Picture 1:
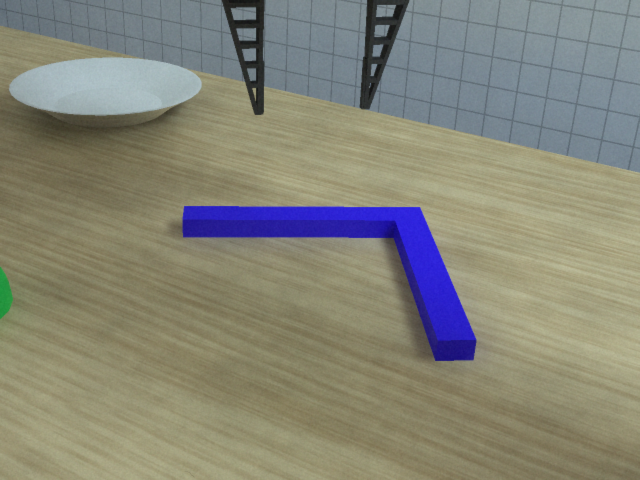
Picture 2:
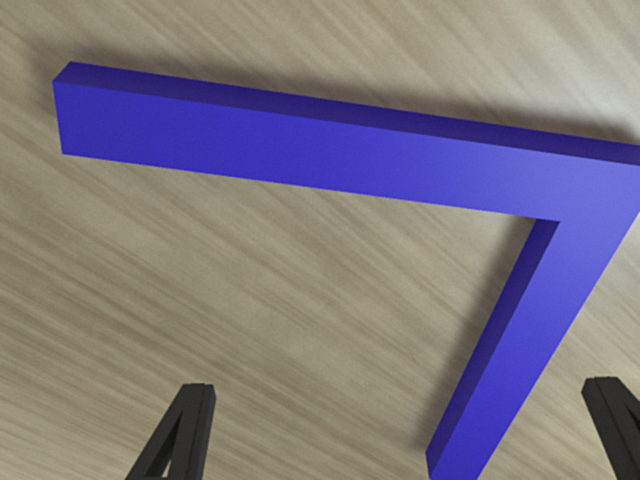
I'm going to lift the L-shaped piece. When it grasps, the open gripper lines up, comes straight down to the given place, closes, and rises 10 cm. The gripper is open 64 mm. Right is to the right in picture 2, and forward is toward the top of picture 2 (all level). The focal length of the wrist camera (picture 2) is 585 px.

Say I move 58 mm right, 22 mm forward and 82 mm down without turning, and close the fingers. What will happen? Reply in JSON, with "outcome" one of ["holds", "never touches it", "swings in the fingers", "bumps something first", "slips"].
{"outcome": "never touches it"}

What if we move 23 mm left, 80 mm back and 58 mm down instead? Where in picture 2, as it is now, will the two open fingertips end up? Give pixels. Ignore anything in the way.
(198, 396) and (387, 393)

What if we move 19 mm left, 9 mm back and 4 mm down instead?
(124, 404) and (460, 399)
